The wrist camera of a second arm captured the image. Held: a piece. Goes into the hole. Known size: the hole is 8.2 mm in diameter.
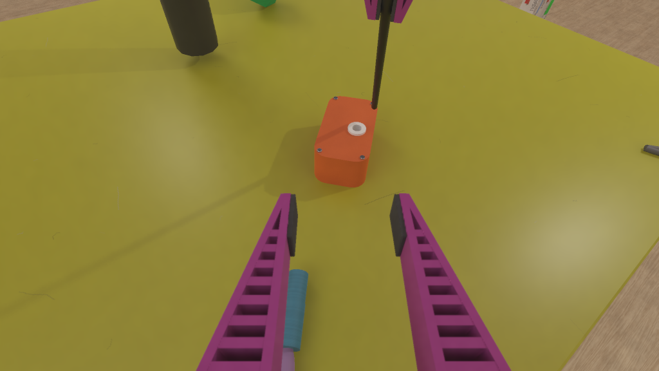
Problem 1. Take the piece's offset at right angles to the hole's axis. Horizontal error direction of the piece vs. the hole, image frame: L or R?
R
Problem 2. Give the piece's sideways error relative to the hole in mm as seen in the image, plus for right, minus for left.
+11.8 mm
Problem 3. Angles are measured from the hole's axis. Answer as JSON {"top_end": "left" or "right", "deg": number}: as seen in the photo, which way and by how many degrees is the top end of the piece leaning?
{"top_end": "left", "deg": 2}
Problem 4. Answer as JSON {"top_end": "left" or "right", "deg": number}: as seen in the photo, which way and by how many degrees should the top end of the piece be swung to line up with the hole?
{"top_end": "right", "deg": 2}
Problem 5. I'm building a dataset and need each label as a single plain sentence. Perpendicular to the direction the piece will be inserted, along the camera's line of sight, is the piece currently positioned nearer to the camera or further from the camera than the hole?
It is positioned further from the camera.
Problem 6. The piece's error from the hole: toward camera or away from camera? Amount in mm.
Away from camera, 13.8 mm.
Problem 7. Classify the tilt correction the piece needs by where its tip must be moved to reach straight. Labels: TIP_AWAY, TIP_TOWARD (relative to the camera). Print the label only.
TIP_TOWARD
